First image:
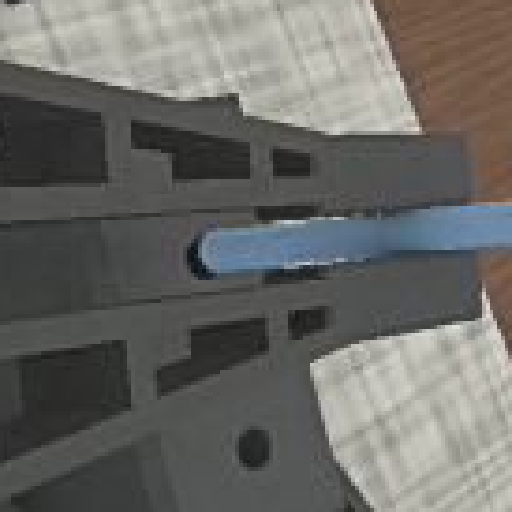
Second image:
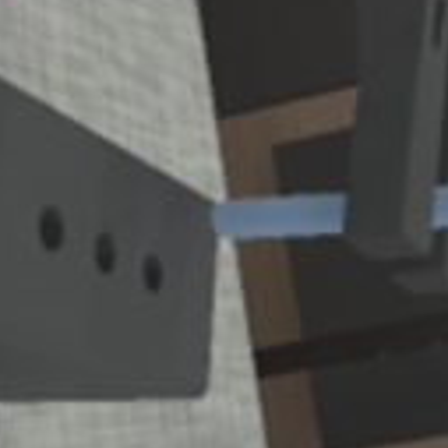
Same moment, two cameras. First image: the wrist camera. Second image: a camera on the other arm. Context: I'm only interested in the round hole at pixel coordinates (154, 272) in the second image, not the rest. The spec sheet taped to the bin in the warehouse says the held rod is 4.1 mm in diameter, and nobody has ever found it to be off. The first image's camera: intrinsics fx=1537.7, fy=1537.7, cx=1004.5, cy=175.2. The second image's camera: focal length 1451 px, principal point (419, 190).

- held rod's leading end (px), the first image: (210, 252)
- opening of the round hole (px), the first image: (204, 259)
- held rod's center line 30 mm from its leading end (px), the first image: (465, 226)
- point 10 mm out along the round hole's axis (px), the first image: (279, 244)
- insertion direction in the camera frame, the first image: [-0.93, 0.17, 0.31]
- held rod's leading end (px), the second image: (217, 220)
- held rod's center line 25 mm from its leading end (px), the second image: (428, 207)
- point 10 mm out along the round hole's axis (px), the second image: (237, 268)
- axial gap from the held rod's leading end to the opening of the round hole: 6.8 mm
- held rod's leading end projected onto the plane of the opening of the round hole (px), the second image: (161, 223)
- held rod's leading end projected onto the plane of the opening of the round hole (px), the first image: (158, 262)
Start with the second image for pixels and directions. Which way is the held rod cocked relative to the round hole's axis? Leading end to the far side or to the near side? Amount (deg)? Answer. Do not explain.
far side, 5°
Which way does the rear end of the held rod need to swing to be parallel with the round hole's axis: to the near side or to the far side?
far side
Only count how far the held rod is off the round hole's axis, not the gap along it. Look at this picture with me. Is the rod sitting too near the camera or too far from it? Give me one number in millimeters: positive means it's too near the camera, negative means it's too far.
-2.2 mm
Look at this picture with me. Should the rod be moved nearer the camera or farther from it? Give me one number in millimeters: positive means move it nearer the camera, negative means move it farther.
+2.2 mm
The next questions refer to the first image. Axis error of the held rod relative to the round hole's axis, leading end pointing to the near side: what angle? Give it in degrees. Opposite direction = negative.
1
